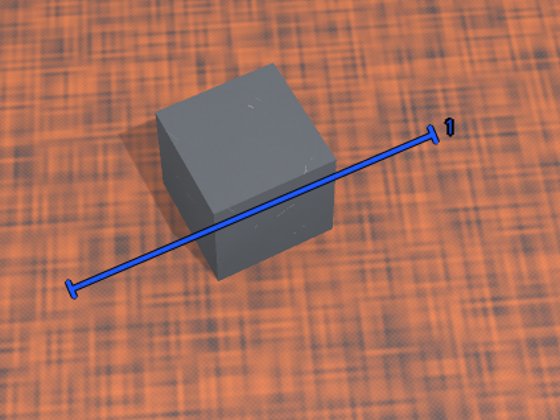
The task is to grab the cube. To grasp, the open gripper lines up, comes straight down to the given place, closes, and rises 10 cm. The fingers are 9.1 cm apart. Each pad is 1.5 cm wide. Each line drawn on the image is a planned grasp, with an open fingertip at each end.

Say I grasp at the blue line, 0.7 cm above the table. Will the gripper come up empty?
No.
